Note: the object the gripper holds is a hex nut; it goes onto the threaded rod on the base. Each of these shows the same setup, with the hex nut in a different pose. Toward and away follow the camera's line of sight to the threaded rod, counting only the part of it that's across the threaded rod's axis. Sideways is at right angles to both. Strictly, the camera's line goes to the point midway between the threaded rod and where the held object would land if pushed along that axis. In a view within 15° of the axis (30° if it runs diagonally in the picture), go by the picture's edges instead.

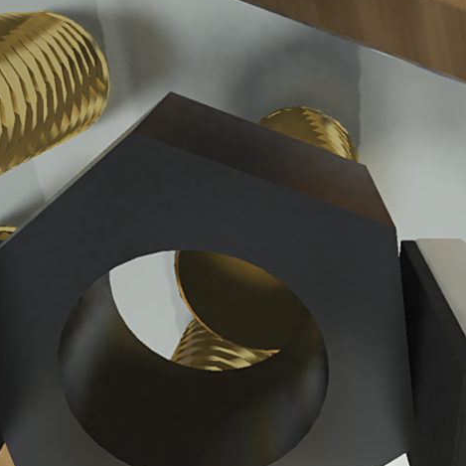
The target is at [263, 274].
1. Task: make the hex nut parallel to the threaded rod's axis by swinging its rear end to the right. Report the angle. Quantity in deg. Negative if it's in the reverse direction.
-6.3

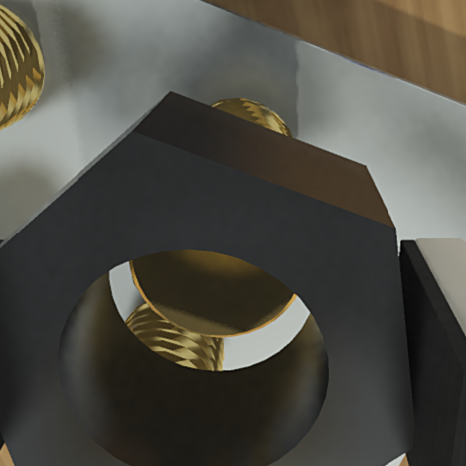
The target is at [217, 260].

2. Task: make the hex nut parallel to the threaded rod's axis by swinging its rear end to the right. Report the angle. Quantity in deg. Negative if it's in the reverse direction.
0.0

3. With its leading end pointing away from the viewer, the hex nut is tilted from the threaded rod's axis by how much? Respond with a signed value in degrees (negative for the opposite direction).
0.0

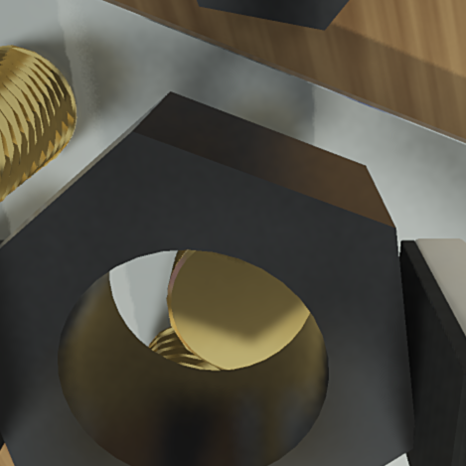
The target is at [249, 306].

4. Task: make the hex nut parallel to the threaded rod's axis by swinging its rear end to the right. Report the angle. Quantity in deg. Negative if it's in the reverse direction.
0.0

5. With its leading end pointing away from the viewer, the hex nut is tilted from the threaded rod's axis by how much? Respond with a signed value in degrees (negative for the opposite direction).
0.0

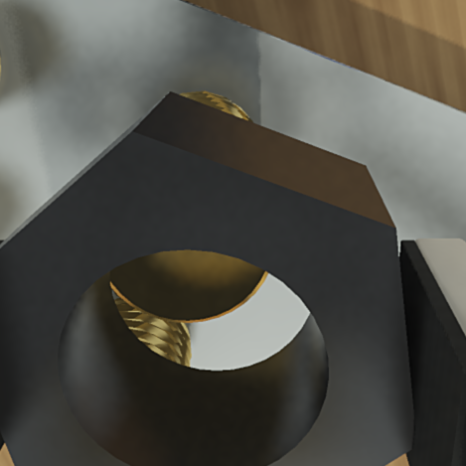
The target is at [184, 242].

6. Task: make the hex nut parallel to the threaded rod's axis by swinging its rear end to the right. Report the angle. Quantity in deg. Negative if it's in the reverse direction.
3.1

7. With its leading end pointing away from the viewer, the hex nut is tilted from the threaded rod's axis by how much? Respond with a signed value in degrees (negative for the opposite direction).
-2.0

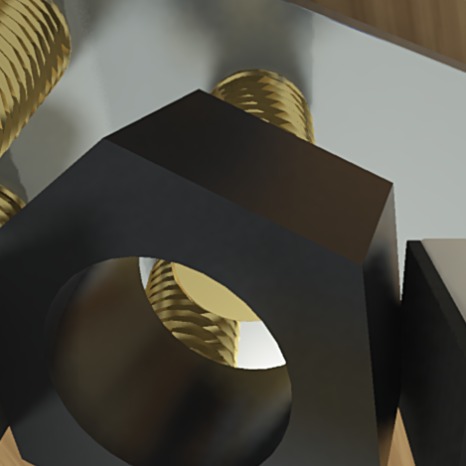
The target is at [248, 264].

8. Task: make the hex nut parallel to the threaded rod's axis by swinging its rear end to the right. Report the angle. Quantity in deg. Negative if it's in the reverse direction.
16.3

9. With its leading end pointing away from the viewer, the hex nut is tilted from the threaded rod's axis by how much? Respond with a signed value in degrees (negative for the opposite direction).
7.2

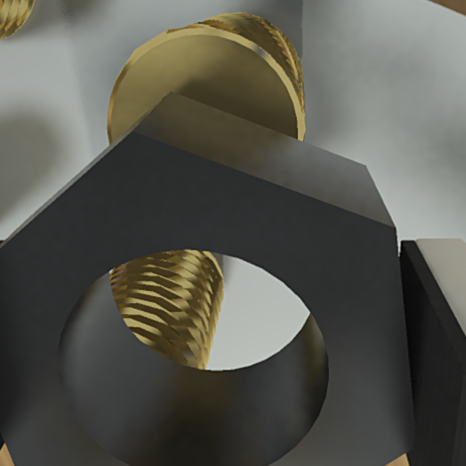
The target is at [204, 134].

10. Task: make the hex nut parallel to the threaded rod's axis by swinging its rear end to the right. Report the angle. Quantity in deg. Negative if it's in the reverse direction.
-1.9

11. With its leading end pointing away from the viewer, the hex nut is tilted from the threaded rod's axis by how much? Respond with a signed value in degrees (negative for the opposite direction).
-0.2
